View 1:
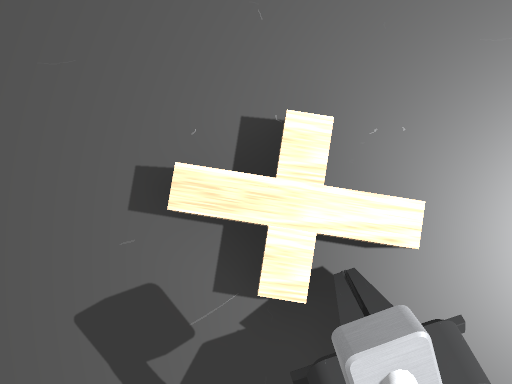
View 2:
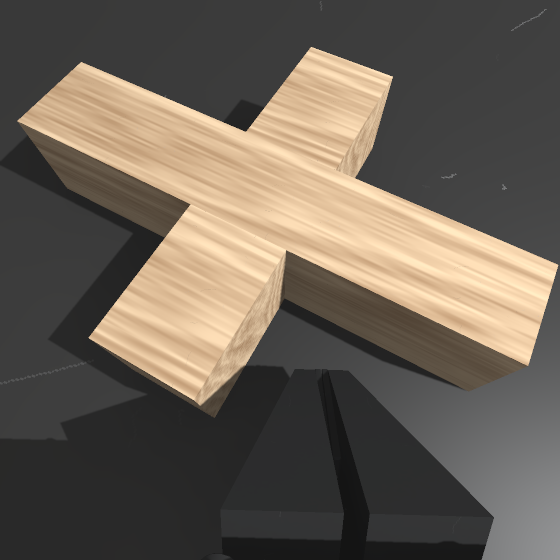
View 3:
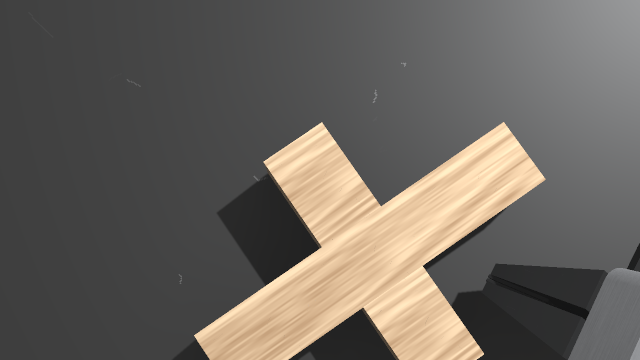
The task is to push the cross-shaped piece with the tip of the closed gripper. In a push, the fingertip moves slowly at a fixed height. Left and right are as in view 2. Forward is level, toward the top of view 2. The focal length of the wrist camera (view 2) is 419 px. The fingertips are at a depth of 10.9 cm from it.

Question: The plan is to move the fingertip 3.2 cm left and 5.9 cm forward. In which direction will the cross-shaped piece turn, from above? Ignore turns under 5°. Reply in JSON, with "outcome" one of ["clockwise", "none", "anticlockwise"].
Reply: {"outcome": "clockwise"}

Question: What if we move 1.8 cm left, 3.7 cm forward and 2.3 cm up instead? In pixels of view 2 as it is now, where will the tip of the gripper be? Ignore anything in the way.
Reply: (247, 227)
